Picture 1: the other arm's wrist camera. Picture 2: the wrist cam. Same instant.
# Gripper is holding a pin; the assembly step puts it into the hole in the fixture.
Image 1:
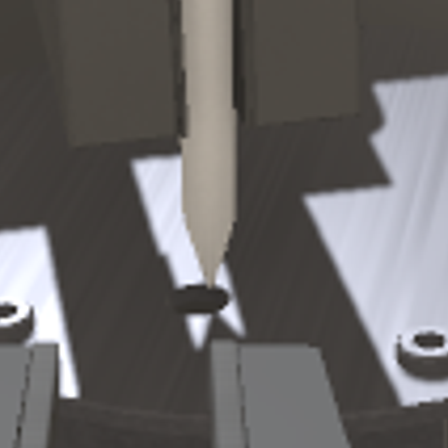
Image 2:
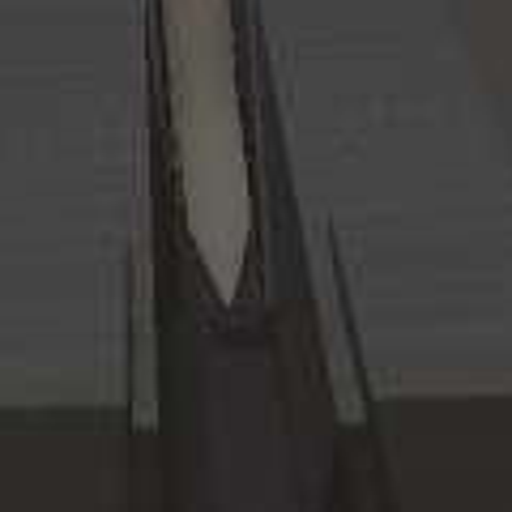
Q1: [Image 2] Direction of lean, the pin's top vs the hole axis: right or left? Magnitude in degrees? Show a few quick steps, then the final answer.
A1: Tip at (228, 301)
20 mm back along its center line: (205, 89)
If it were straight, that would be at (212, 88)
The difference has a component of 7.0 px left
At about 12.22 px/mm, that's 7.0 / 12.22 = 0.6 mm
Its top leans asin(0.6 / 20) = 2° that way, so its tip points right
Answer: 2° left

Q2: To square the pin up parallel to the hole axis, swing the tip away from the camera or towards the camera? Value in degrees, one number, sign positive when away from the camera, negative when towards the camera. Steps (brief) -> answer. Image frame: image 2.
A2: Tip at (228, 301)
20 mm back along its center line: (205, 89)
If it were straight, that would be at (212, 88)
The difference has a component of 0.3 px towards the camera
At about 5.26 px/mm, that's 0.3 / 5.26 = 0.1 mm
Its top leans asin(0.1 / 20) = 0° that way
Answer: 0

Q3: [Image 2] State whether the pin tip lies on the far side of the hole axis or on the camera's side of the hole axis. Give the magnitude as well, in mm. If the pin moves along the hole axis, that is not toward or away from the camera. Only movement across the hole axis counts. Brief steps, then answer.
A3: Image 2: tip at (228, 301), hole at (244, 327)
Image 1: tip at (210, 284), hole at (198, 299)
Let g be the gap along the axis, d the offset away from image 2's camera, and s the offset to the right in image 2
s ≈ -1.2 mm
In image 2 it looks 2.2 mm out along the axis: 0.84 g + 0.54 d = 2.2
In image 1 it looks 1.4 mm out along the axis: 0.87 g - 0.5 d - 0.06 s = 1.4
Solving: g = 2.0 mm, d = 0.9 mm
Answer: 0.9 mm to the far side
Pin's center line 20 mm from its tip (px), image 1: (206, 104)
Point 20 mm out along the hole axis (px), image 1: (188, 122)
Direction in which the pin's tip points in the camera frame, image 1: [0.03, 0.88, 0.48]
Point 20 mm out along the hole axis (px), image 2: (229, 115)
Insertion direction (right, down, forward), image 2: [0.08, 0.95, 0.31]
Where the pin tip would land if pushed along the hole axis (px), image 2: (229, 322)
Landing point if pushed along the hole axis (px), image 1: (211, 302)
